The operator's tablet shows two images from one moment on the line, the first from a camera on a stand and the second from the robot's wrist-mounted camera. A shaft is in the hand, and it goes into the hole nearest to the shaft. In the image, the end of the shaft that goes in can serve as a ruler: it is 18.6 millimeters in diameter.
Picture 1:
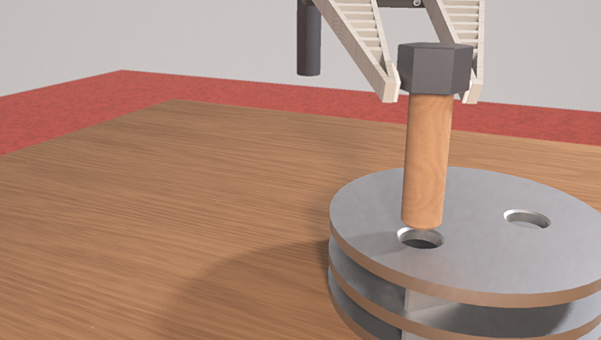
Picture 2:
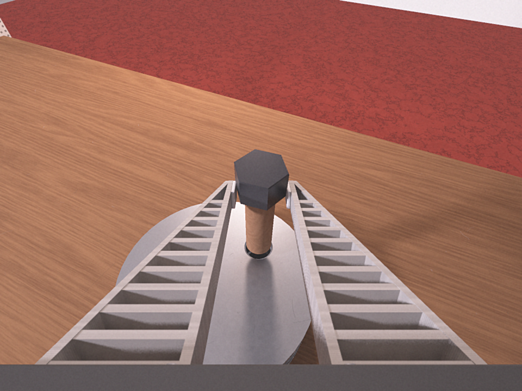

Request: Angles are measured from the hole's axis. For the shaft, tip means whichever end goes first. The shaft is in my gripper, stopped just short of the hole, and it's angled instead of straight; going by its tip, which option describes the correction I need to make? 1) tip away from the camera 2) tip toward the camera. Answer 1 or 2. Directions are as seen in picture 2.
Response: 2
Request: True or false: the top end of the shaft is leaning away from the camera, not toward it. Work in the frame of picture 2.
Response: False
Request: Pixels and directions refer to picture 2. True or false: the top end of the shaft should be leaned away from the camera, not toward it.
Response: True
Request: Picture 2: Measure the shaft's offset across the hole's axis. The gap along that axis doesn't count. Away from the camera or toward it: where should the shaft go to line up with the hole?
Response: Away from it
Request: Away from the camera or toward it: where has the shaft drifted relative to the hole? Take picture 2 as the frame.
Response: Toward it
